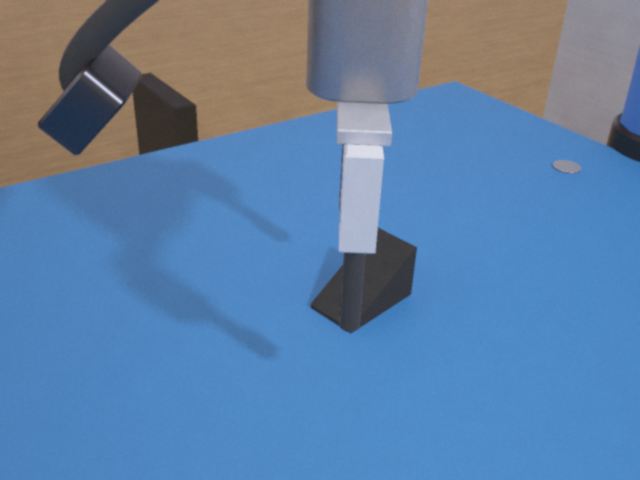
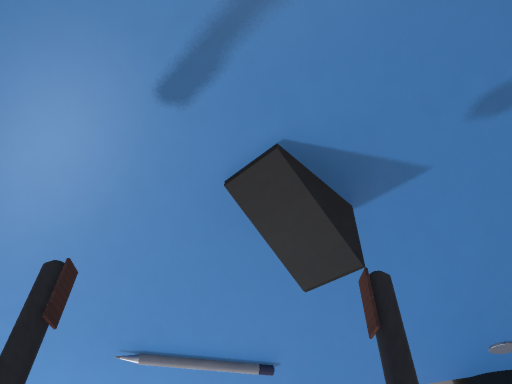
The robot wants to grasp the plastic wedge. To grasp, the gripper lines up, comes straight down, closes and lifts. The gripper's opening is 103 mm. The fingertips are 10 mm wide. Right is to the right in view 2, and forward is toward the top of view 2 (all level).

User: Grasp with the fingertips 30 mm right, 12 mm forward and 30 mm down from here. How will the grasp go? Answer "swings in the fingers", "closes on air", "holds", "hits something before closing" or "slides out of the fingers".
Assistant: closes on air
